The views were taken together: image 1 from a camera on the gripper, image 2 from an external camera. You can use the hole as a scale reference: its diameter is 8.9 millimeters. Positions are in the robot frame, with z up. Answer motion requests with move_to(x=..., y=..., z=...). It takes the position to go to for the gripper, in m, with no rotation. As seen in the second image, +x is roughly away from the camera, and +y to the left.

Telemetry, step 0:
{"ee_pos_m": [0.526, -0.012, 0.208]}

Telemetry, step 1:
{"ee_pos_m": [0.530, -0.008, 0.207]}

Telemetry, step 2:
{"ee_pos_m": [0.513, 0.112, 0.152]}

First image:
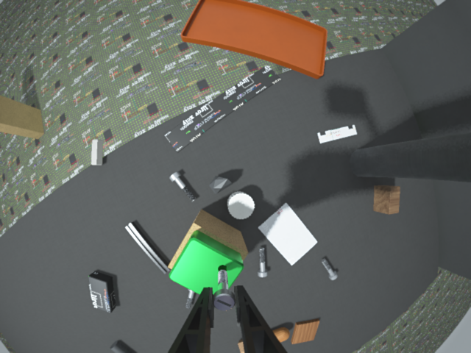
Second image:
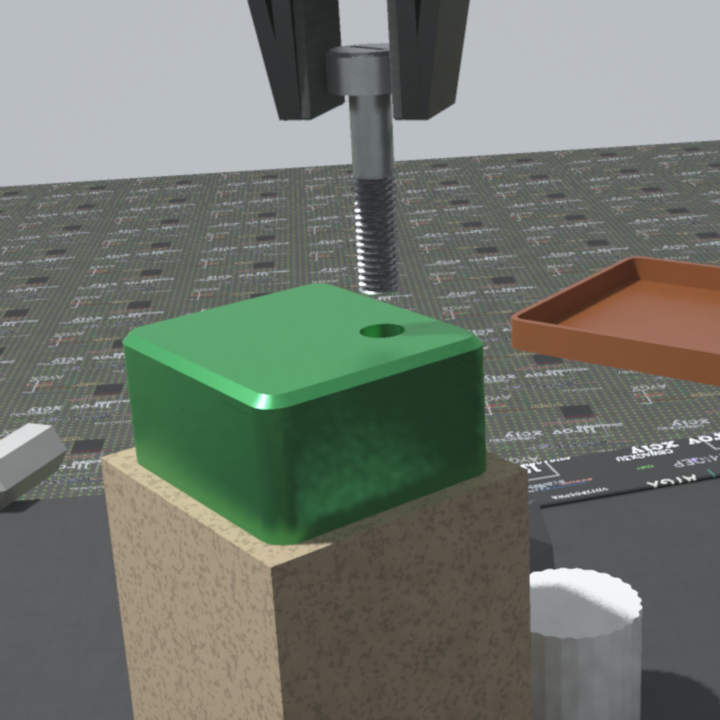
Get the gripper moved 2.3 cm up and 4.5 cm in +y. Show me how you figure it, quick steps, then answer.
Now at [0.513, 0.112, 0.152]
Move by [0.000, 0.045, 0.023]
x: 0.513 + 0.000 = 0.513
y: 0.112 + 0.045 = 0.157
z: 0.152 + 0.023 = 0.175
Answer: move_to(x=0.513, y=0.157, z=0.175)
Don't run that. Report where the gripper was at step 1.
[0.530, -0.008, 0.207]
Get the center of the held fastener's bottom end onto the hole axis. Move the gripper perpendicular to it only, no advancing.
move_to(x=0.513, y=0.112, z=0.152)
